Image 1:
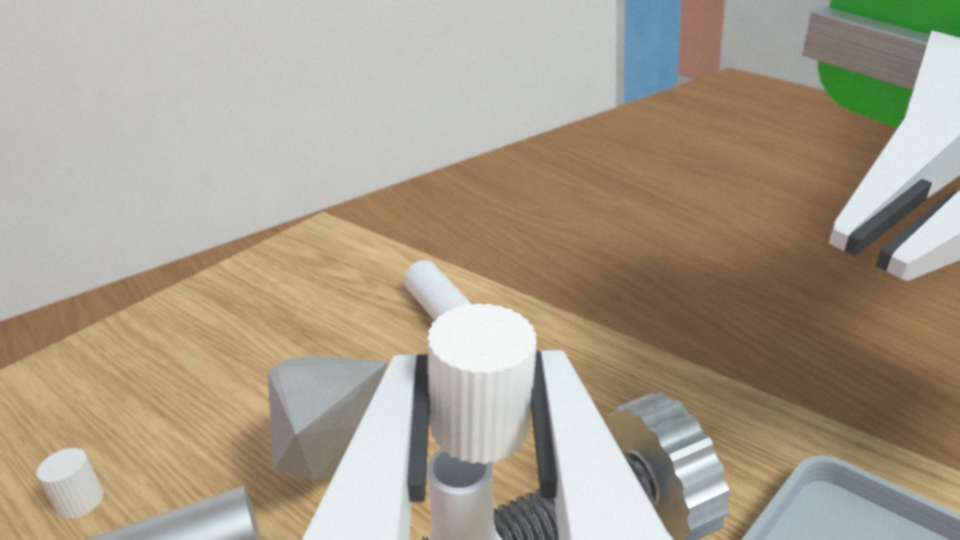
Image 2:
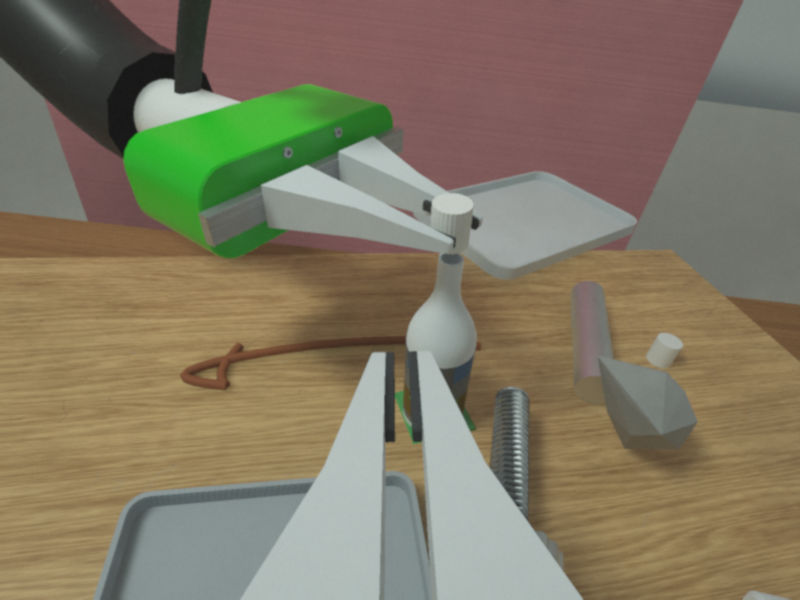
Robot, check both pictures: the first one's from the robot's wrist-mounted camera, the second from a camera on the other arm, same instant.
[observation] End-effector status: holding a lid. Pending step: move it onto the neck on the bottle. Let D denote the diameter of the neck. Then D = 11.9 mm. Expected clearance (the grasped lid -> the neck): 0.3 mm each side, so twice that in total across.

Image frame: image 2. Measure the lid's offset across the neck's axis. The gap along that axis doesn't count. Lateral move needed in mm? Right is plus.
1.8 mm
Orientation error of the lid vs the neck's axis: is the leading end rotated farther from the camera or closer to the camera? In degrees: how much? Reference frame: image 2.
Farther, 2 degrees
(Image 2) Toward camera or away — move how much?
3.3 mm away from the camera.
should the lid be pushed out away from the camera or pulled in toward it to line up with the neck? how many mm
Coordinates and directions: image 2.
pushed out away from the camera, 3.3 mm
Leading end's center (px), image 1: (479, 425)
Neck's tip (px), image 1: (459, 466)
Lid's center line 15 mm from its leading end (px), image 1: (481, 358)
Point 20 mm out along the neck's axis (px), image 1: (455, 383)
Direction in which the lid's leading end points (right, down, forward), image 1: [-0.02, 0.84, 0.55]
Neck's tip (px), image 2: (451, 258)
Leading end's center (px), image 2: (449, 242)
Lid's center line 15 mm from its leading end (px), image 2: (451, 213)
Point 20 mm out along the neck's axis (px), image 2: (455, 220)
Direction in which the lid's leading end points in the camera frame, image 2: [-0.01, 0.75, 0.66]
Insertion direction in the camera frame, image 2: [-0.03, 0.77, 0.64]
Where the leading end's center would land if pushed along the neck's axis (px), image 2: (446, 261)
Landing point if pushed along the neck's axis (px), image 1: (480, 465)
